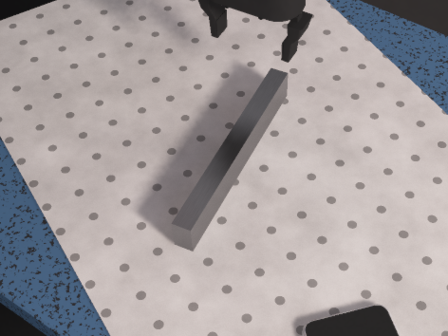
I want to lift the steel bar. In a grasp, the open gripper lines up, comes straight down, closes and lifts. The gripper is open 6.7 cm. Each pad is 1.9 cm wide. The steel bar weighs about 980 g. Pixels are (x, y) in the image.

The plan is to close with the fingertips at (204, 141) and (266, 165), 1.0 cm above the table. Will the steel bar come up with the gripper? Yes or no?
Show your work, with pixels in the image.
Way in: clear.
The fingers overlap it by 2.2 cm from their tips.
Width at the pads: 1.9 cm
Once gripped, the pads press on it head-on.
Weight: about 980 g
Center of mass: (234, 153), 0.5 cm horizontally from the middle of where it's gripped
The pads can hold that.
Answer: Yes
